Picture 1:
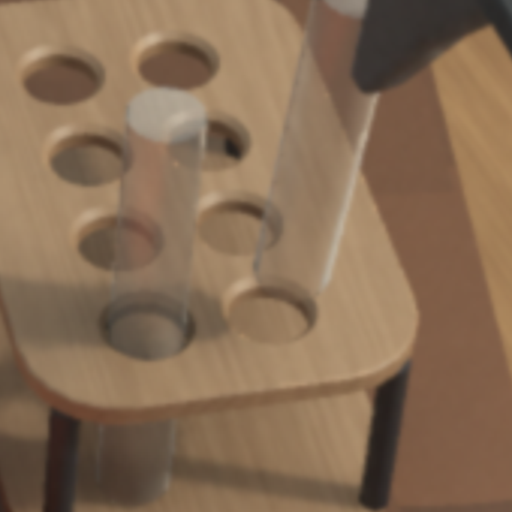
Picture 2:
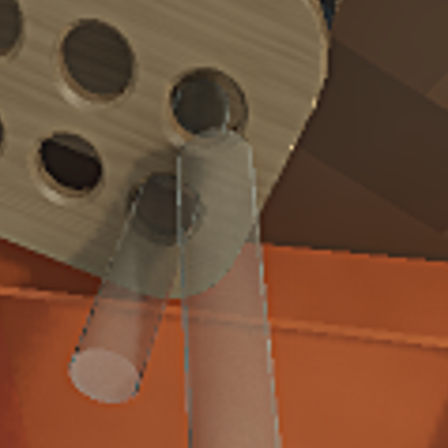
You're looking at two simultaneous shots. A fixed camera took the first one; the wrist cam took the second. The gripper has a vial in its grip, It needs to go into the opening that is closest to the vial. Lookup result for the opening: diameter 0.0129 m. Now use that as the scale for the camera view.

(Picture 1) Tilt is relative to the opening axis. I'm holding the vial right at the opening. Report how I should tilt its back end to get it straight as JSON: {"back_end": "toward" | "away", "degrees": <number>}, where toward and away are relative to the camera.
{"back_end": "away", "degrees": 15.9}
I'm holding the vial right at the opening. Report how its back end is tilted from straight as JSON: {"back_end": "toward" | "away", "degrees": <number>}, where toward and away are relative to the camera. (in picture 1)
{"back_end": "toward", "degrees": 15.9}
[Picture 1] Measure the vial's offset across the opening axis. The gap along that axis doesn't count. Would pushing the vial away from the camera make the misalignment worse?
No
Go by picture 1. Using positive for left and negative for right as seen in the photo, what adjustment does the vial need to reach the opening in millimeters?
+2.6 mm
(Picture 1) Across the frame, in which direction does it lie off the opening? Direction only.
right
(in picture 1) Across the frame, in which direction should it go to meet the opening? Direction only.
left
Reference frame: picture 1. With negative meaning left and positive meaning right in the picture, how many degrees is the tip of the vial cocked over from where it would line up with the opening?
-3.0°
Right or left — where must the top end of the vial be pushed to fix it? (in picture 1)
It must be pushed to the left.
